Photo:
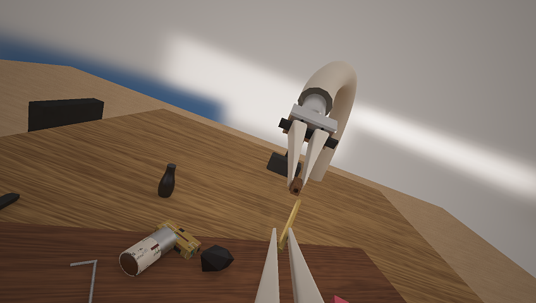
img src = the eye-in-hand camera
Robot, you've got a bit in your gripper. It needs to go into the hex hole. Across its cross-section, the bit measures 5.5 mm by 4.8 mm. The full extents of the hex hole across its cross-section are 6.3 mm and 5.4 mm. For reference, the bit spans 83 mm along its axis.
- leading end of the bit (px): (299, 201)
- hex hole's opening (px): (295, 190)
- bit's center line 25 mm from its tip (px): (294, 212)
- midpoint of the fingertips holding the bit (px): (282, 235)
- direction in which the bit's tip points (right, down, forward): [0.29, -0.21, 0.93]
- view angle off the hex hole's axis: 26°
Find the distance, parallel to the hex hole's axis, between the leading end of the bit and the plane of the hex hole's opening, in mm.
Can't tell exactly from this far: probably 17 to 43 mm. A closer look would settle it.
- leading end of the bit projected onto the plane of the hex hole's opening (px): (299, 192)
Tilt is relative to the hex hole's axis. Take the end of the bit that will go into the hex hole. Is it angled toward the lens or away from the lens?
Away from the lens
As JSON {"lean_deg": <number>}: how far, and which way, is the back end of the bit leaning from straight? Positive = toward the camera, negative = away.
{"lean_deg": 4}
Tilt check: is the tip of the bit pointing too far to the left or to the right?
right
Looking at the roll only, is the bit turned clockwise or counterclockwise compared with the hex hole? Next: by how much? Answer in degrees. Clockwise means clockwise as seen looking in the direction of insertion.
Unclear from this view: probably between 4° counterclockwise and 58° counterclockwise. I'd look again from closer, or from another side.
